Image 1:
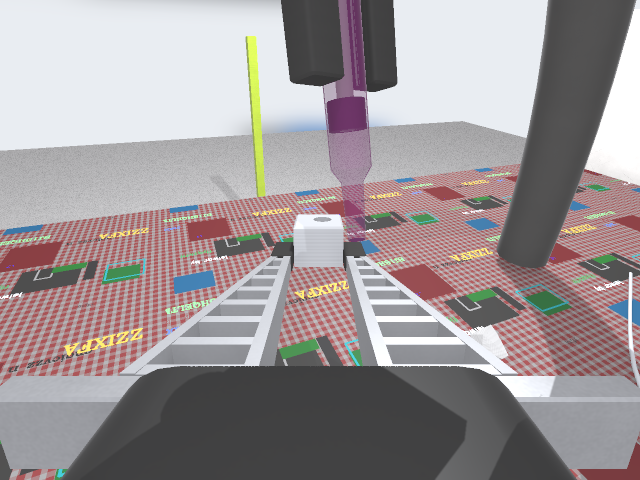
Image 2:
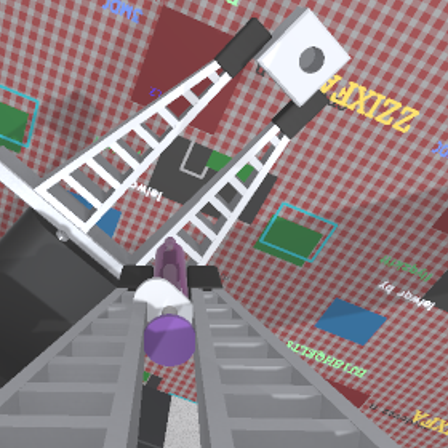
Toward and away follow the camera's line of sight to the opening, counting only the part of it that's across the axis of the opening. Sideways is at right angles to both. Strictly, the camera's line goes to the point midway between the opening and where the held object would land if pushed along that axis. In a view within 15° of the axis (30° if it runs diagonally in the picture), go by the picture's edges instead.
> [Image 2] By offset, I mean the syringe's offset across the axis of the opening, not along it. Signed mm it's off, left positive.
62 mm

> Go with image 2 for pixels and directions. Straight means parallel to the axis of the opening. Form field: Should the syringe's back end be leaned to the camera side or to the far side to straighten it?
The back end should be leaned 8° to the far side.

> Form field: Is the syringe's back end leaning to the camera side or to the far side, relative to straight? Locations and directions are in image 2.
The back end leans 8° to the camera side.

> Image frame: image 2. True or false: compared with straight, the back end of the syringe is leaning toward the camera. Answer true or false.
true

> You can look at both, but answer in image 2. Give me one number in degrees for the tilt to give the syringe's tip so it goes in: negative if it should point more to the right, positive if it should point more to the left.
-4°

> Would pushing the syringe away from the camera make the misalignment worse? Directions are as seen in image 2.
Yes

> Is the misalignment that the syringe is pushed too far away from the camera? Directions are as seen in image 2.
Yes

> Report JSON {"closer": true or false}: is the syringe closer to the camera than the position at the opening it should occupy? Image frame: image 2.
{"closer": false}
